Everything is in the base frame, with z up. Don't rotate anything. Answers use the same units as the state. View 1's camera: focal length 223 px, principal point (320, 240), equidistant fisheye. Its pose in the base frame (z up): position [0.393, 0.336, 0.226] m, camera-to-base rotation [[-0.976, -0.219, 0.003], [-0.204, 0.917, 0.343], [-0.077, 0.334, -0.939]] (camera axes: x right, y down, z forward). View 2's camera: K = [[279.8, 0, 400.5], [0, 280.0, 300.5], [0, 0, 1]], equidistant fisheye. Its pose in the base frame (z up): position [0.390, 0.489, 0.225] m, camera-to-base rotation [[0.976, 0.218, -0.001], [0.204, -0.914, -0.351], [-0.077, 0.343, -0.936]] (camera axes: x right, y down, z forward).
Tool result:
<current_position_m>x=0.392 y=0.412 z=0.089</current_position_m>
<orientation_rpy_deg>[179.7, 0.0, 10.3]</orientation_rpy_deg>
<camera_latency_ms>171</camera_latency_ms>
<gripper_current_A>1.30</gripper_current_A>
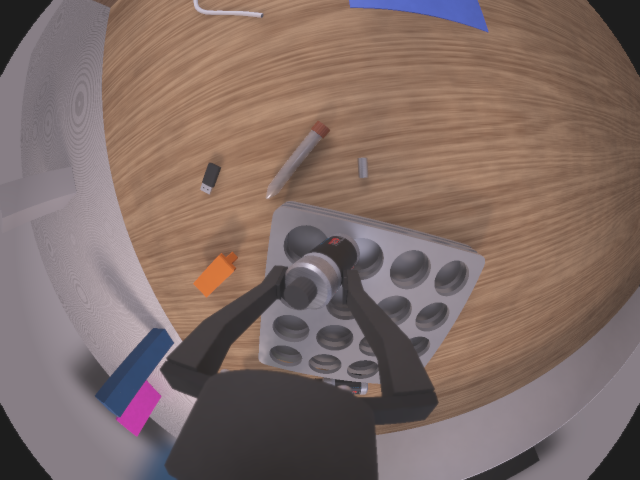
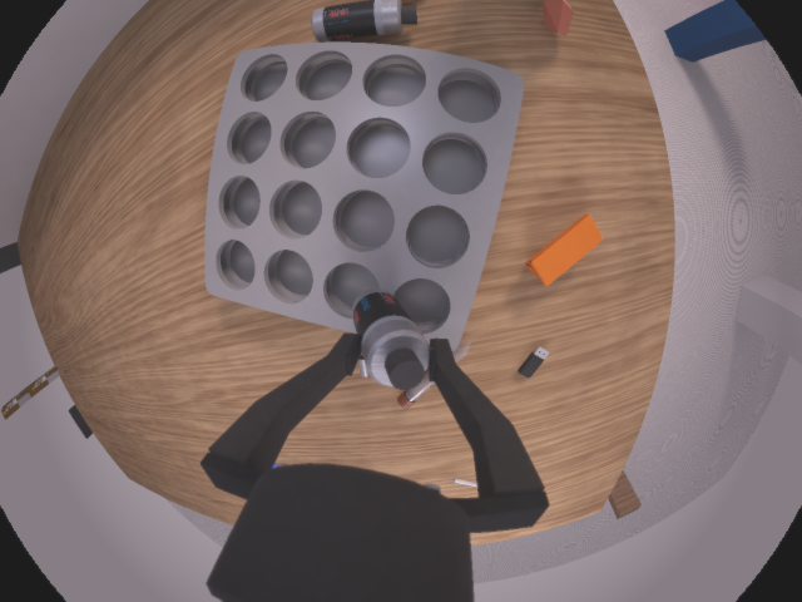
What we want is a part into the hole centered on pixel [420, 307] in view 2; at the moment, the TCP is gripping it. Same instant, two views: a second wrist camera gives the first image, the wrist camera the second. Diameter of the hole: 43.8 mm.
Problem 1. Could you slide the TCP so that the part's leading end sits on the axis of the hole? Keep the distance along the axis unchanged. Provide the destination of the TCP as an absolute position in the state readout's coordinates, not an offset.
x=0.424 y=0.419 z=0.089
